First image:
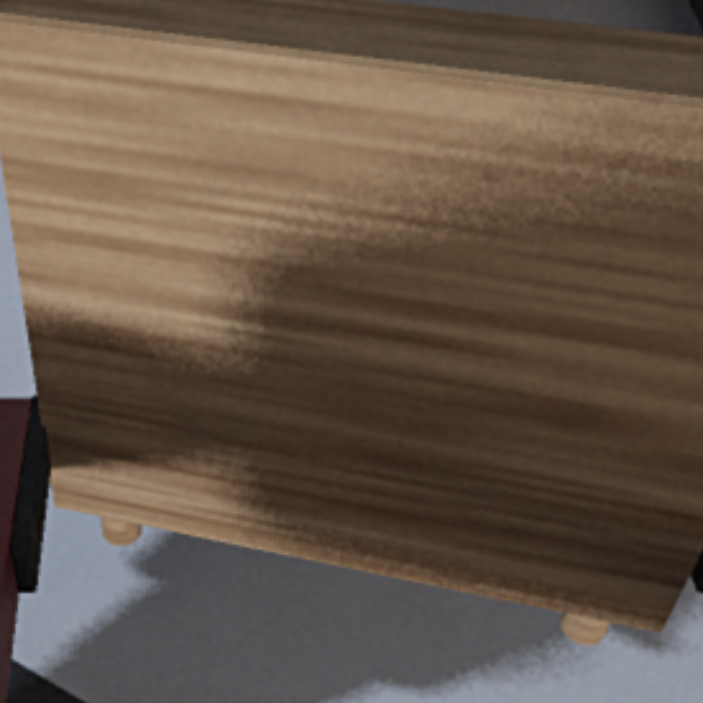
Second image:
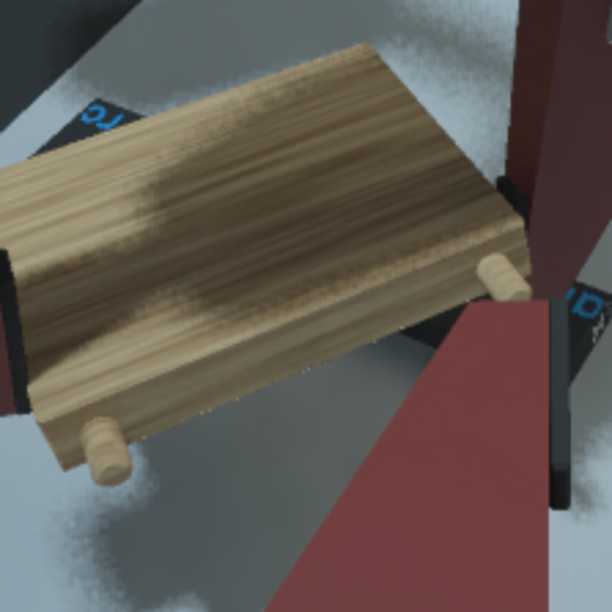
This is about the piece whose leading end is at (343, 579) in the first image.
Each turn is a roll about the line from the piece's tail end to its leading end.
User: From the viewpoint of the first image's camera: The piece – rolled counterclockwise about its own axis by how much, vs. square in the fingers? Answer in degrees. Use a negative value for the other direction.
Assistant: -15

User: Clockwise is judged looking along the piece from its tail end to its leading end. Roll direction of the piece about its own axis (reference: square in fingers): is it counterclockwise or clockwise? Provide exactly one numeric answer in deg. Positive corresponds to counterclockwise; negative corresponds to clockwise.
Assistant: -15
